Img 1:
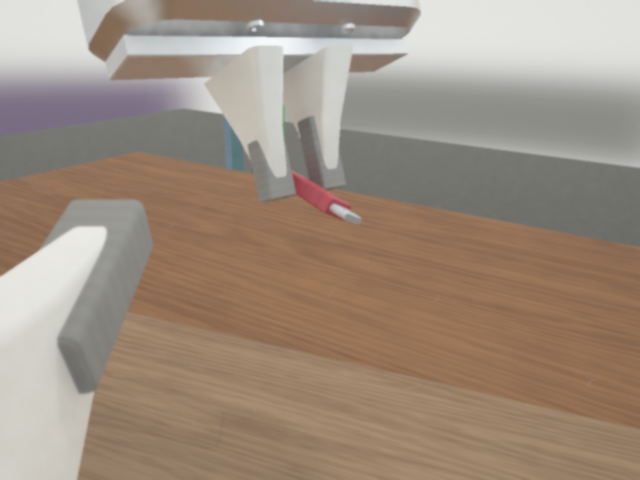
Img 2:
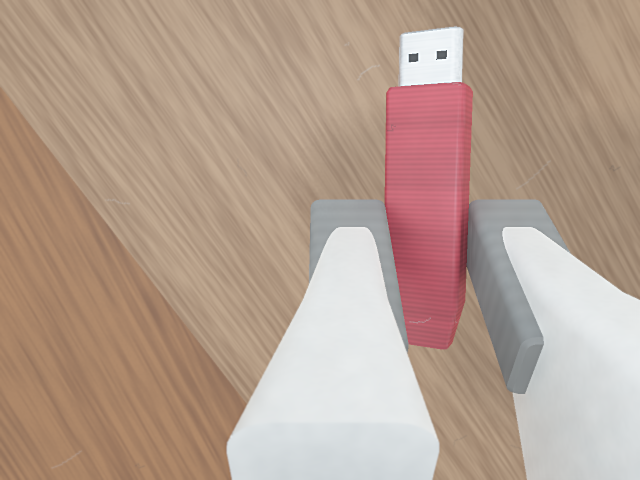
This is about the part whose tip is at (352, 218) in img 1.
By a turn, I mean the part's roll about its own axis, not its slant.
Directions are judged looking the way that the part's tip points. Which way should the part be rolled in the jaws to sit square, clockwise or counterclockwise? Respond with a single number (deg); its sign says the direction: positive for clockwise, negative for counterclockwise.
27
